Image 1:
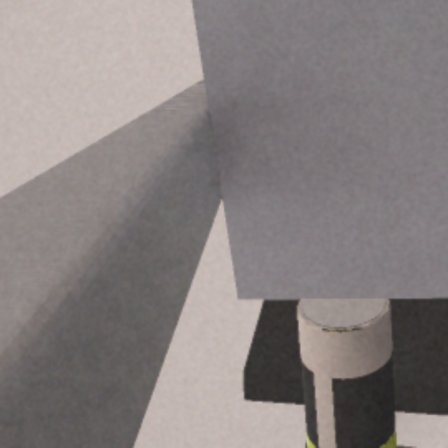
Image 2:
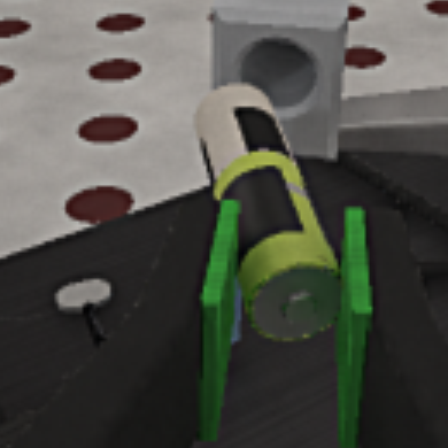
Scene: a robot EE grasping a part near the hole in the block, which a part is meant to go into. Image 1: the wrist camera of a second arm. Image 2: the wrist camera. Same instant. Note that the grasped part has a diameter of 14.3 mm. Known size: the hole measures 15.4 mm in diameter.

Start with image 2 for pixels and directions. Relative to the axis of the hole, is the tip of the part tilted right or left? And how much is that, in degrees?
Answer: 17° left

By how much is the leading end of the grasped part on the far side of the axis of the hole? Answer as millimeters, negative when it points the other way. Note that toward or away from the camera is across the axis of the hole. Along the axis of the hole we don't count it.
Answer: -1.8

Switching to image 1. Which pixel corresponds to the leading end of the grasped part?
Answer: x=343, y=302

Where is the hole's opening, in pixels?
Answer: x=353, y=234

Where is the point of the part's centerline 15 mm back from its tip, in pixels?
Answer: x=348, y=387

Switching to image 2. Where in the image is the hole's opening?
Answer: x=277, y=79

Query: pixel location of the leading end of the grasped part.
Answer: x=233, y=117

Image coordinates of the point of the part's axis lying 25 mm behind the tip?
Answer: x=261, y=198

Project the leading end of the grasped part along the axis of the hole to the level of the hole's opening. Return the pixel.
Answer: x=245, y=64

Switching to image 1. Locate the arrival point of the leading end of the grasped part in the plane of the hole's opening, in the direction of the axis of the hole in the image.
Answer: x=336, y=201

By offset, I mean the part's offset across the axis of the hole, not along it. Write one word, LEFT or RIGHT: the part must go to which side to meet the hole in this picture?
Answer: RIGHT

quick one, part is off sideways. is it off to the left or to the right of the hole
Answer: to the left
